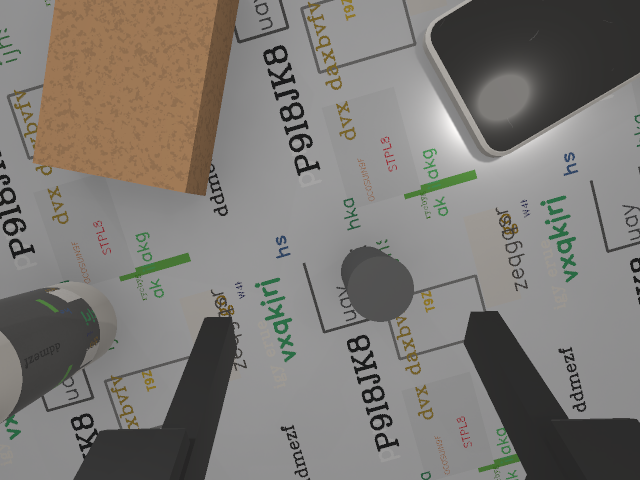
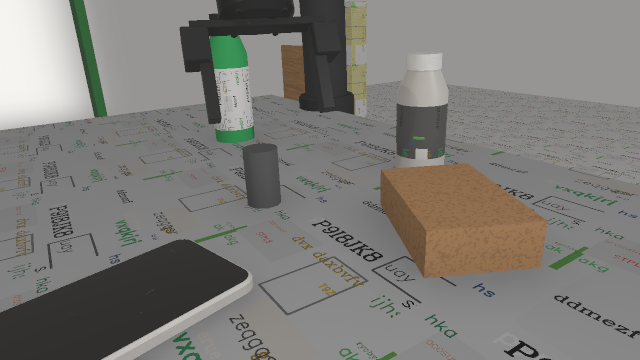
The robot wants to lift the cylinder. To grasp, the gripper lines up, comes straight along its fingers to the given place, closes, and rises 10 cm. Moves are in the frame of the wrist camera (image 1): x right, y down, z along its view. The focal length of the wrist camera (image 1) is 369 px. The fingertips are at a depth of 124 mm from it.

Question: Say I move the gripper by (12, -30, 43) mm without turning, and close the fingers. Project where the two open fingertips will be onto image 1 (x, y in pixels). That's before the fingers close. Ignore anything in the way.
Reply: (282, 242) and (454, 238)

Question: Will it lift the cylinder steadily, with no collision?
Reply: Yes.
